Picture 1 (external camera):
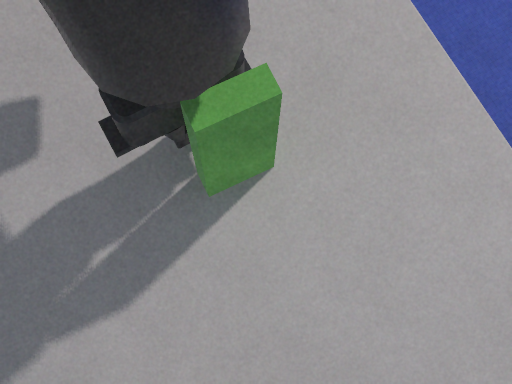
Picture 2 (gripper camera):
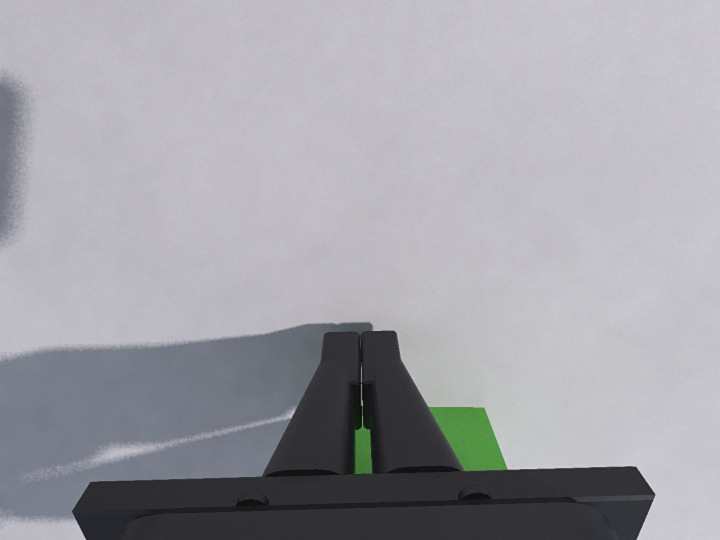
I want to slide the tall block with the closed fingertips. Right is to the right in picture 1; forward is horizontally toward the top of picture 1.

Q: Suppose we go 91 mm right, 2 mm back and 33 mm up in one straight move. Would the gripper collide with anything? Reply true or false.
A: true
